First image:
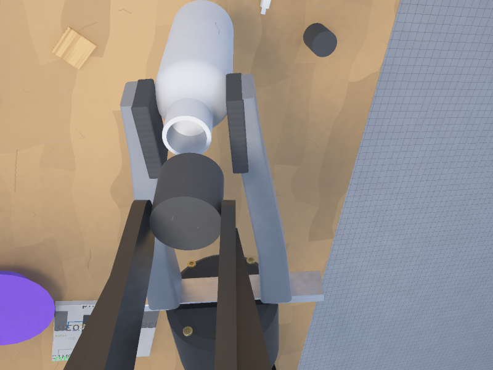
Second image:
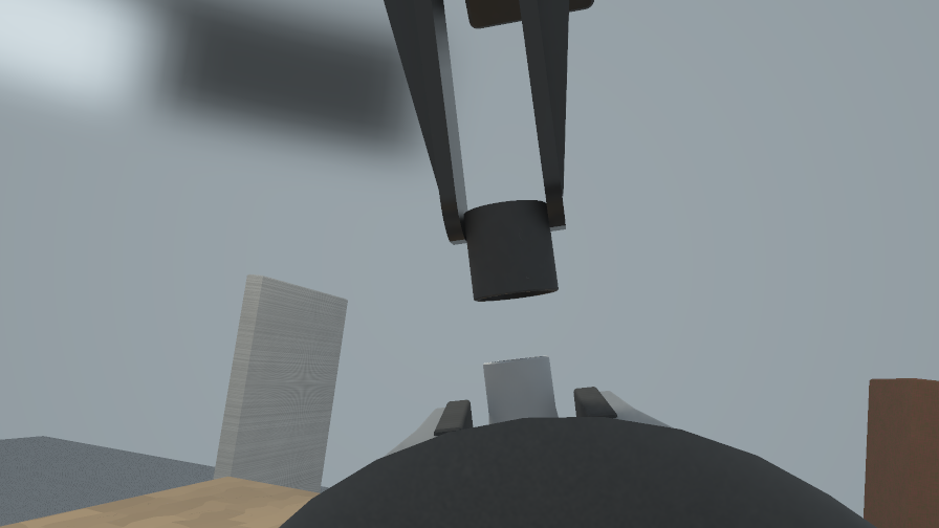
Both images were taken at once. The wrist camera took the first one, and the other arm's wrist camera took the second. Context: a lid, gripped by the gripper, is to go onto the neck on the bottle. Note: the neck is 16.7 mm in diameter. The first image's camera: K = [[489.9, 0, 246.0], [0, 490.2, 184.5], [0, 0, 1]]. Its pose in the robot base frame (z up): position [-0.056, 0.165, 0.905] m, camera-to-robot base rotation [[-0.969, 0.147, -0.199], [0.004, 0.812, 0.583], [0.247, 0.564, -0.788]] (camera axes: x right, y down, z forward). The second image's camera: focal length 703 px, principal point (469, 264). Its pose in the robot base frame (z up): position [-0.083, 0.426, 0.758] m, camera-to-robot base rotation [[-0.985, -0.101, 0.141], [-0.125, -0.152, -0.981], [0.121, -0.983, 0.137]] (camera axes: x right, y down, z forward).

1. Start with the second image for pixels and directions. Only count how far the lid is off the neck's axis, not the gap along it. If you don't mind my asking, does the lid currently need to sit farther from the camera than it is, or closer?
farther

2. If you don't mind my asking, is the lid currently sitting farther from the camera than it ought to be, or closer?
closer

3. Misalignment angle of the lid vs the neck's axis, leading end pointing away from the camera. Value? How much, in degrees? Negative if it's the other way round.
0

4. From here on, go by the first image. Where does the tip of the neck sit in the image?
(186, 137)

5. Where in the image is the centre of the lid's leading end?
(191, 179)

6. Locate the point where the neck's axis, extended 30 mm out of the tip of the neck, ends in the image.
(178, 193)

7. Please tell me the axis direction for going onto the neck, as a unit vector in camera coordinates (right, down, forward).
[-0.01, -0.62, 0.79]

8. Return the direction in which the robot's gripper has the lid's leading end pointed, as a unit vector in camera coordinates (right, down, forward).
[-0.01, -0.62, 0.79]

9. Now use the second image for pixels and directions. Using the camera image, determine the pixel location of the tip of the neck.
(515, 359)

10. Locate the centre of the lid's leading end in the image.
(516, 295)

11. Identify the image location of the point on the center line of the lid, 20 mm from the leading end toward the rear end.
(505, 216)

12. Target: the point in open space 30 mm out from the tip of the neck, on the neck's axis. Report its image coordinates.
(500, 242)

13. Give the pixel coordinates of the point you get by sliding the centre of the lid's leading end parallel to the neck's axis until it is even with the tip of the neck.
(524, 358)

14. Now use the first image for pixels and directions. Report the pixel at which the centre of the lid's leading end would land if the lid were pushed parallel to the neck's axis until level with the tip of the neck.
(194, 152)
